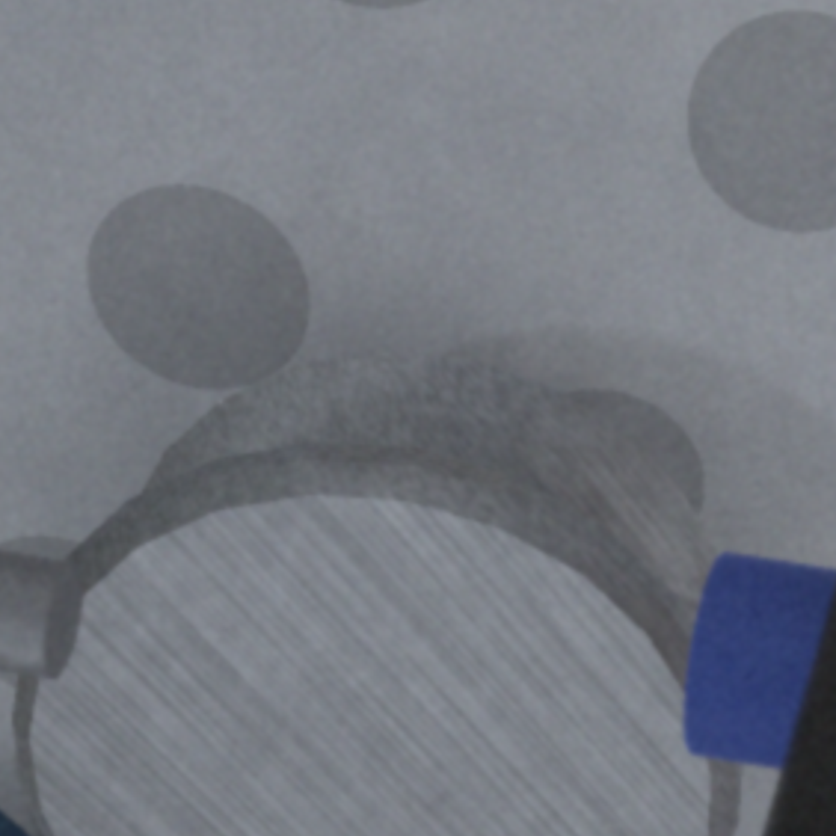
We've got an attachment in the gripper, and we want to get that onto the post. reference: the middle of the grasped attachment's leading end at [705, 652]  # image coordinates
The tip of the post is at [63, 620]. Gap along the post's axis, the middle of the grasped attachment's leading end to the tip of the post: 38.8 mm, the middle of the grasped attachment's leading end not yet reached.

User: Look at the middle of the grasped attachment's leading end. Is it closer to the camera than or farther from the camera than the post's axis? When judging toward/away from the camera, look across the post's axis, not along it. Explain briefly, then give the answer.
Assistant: Leading end at [705, 652], post at [63, 620]
Gap along the axis ≈ 38.8 mm
Pushed straight on, it lands at [70, 545]
Its miss has a component of 6.9 px closer to the camera
Scale that way ≈ 4.66 px/mm
Offset = 6.9 / 4.66 = 1.5 mm
=> Closer
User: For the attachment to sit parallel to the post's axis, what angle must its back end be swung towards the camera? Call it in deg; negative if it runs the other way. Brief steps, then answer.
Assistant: If it were straight, the attachment would be seen about 92° from end-on
It's seen about 81° from end-on
Its back end leans 92 - 81 = 11° closer to the camera, so its leading end points farther from the camera
=> -11
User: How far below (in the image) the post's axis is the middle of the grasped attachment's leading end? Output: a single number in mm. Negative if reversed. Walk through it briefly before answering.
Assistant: Leading end at [705, 652], post at [63, 620]
Gap along the axis ≈ 38.8 mm
Pushed straight on, it lands at [70, 545]
Its miss has a component of 75.5 px up in the image
Scale that way ≈ 16.43 px/mm
Offset = 75.5 / 16.43 = 4.6 mm
=> -4.6
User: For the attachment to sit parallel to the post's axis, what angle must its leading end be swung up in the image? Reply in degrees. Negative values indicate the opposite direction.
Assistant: 0
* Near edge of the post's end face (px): [46, 619]
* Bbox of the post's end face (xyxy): [43, 562, 83, 679]
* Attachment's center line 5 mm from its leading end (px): [782, 665]
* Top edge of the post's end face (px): [74, 562]
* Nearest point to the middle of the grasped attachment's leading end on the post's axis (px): [692, 723]
